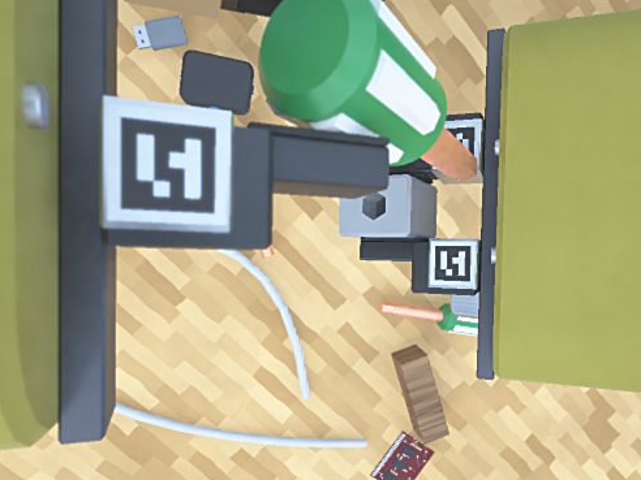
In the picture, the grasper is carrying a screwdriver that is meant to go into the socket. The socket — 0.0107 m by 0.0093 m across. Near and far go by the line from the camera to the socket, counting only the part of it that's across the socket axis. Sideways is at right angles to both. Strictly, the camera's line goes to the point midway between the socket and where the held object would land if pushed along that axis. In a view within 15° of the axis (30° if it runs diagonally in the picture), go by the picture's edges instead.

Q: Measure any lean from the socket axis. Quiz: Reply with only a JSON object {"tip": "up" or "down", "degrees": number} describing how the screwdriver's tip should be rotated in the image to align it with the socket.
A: {"tip": "up", "degrees": 2.1}
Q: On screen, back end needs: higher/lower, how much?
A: Lower, 2.1°
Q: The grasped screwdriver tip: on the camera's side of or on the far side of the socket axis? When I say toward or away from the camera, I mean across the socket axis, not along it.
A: Camera's side
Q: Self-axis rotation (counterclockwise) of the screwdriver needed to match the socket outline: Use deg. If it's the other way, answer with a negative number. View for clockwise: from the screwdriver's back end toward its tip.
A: 0.0
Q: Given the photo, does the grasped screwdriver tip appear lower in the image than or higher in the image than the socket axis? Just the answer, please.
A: Higher
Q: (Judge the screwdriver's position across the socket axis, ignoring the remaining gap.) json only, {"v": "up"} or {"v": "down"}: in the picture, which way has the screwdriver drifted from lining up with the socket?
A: {"v": "up"}
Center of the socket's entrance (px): (373, 205)
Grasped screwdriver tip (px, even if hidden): (464, 168)
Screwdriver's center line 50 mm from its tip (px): (407, 123)
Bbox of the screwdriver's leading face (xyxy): [453, 155, 476, 180]
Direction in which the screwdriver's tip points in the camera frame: [0.48, 0.02, 0.88]
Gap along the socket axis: 0.3 mm
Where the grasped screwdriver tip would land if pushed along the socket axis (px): (464, 168)
